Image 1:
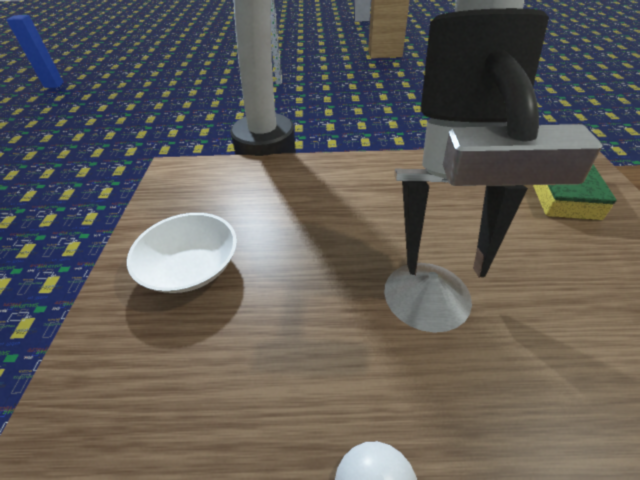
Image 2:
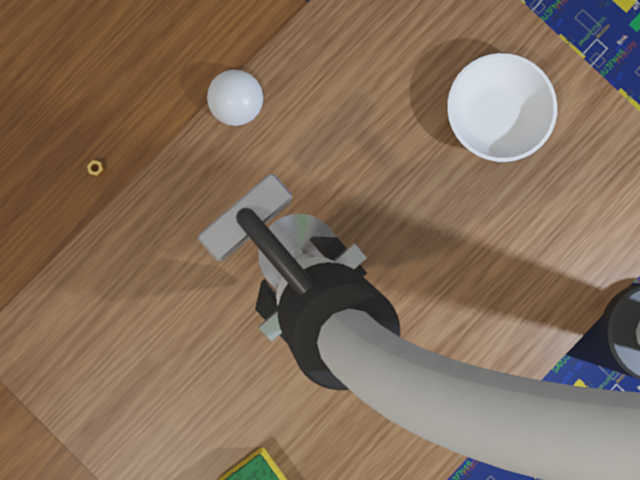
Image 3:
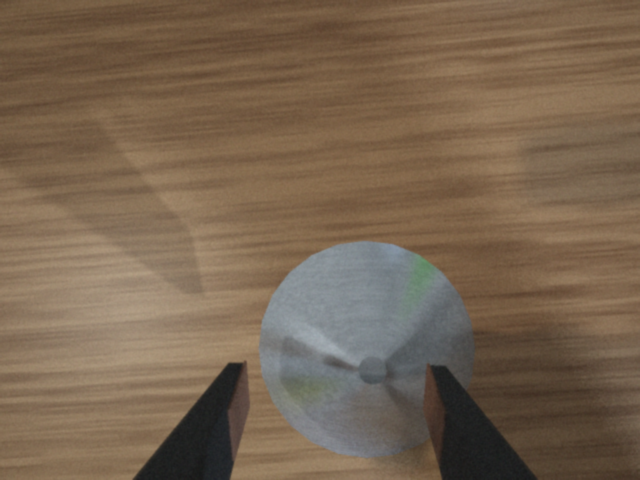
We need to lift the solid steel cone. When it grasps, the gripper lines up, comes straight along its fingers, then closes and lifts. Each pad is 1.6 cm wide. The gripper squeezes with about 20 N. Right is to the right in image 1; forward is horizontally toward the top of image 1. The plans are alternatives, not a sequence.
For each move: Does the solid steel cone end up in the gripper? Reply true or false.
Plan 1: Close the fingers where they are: false
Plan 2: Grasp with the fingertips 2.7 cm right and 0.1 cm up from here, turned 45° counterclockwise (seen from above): false
